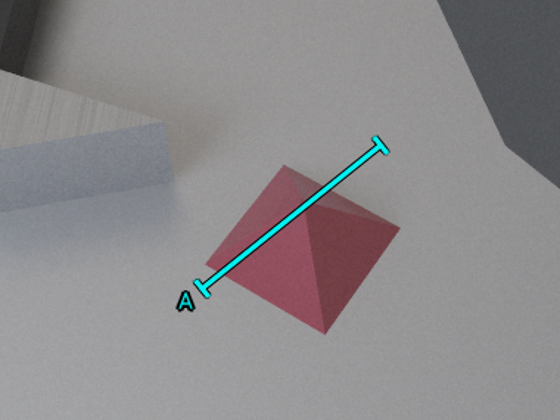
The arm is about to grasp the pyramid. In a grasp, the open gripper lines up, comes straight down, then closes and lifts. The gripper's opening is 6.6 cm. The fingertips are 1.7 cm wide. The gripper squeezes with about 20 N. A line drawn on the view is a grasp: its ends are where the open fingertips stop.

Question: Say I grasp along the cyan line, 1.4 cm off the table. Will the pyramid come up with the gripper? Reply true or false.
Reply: false
